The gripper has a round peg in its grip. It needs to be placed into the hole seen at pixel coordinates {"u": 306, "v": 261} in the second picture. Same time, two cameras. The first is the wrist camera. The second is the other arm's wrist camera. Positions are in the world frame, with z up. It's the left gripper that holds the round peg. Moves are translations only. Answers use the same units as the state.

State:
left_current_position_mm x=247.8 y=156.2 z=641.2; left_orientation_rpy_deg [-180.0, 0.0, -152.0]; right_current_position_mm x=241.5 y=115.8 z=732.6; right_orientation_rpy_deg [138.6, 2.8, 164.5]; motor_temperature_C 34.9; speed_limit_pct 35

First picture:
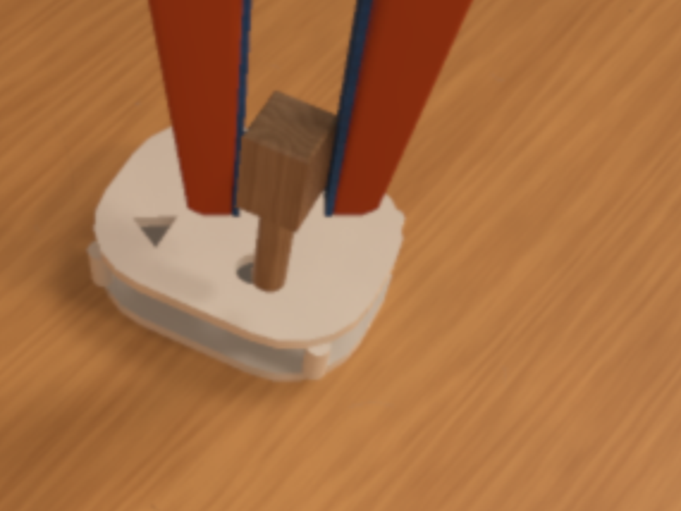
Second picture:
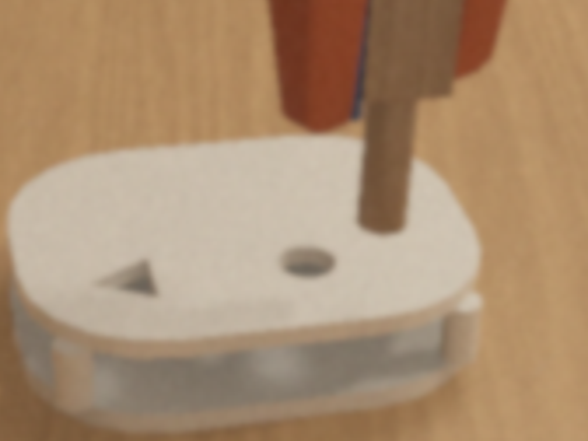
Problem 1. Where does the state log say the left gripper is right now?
x=247.8 y=156.2 z=641.2
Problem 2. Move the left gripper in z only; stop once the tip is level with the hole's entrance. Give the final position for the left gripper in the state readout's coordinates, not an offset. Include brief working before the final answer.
Now at x=247.8 y=156.2 z=641.2
Move by x=0.0 y=0.0 z=-10.7
x: 247.8 + 0.0 = 247.8
y: 156.2 + 0.0 = 156.2
z: 641.2 - 10.7 = 630.5
Answer: x=247.8 y=156.2 z=630.5
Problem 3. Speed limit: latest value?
35%
